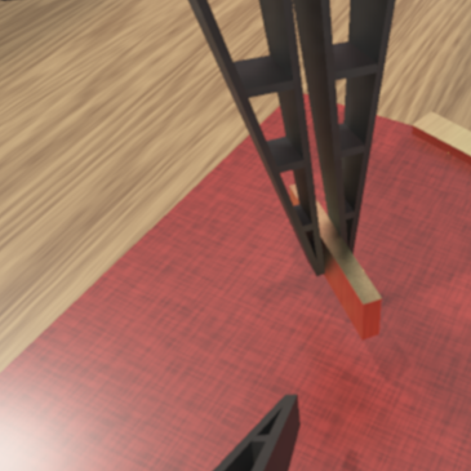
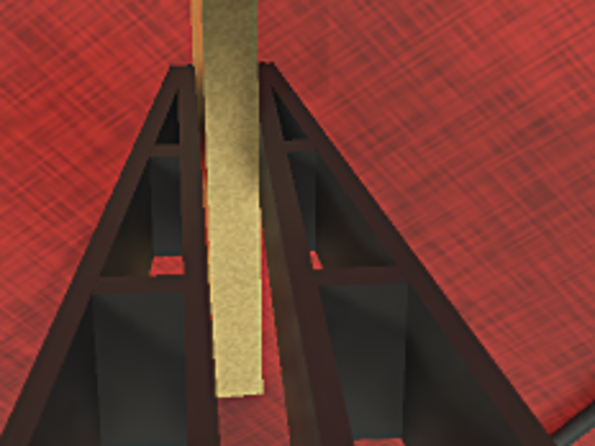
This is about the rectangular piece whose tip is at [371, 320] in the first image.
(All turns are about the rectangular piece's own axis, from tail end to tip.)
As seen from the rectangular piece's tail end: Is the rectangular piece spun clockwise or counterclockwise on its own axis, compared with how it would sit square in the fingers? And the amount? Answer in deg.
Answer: 3° counterclockwise

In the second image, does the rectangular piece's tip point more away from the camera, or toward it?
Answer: Away

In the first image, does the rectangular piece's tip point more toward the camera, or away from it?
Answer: Toward
